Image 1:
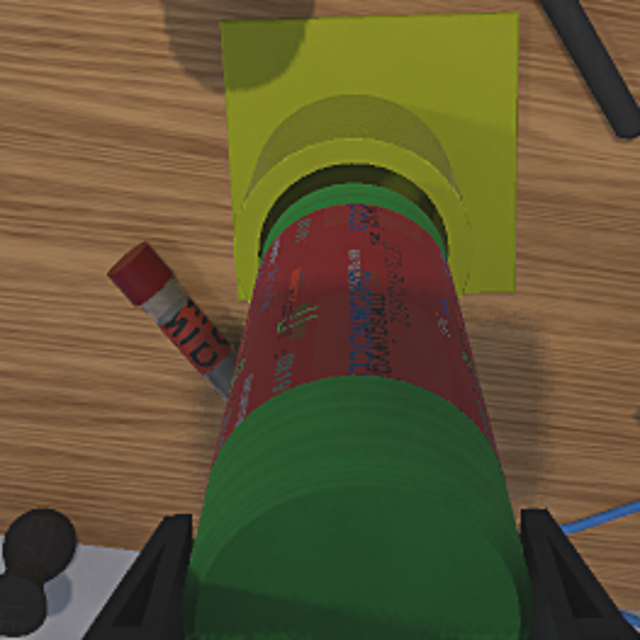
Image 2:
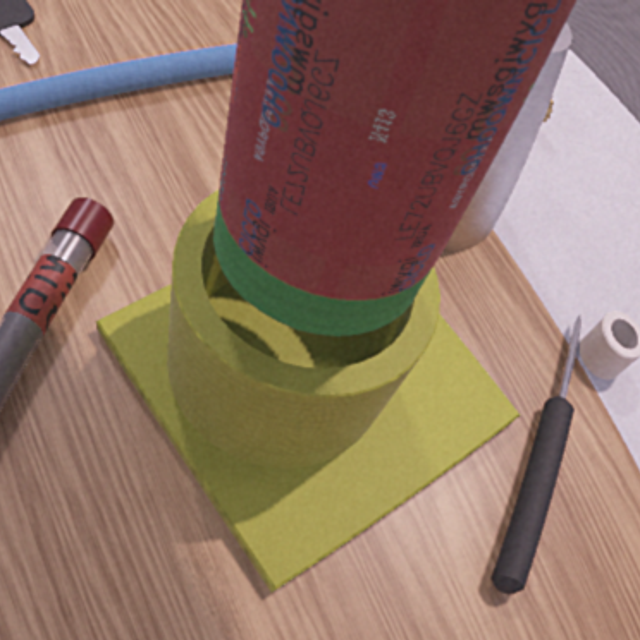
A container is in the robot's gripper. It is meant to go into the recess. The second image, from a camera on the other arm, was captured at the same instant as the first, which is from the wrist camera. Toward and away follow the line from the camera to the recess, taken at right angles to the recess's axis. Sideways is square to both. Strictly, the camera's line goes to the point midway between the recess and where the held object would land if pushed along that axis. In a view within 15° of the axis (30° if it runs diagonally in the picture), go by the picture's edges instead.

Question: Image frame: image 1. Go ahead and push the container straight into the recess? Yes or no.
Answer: Yes. It's lined up and straight, so push it straight in.
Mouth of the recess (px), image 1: (353, 253)
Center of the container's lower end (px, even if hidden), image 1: (354, 267)
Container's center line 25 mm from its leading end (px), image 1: (354, 322)
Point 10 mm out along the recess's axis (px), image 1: (353, 272)
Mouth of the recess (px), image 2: (310, 271)
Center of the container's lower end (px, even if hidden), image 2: (319, 248)
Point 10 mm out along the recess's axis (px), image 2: (320, 242)
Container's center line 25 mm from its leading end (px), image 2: (347, 164)
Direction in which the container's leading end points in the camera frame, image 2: [-0.03, 0.40, 0.92]
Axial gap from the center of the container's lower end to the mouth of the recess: 8 mm
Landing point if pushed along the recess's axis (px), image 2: (311, 270)
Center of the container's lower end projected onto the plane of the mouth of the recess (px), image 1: (353, 252)

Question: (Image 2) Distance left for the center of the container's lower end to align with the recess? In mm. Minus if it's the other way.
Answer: 0
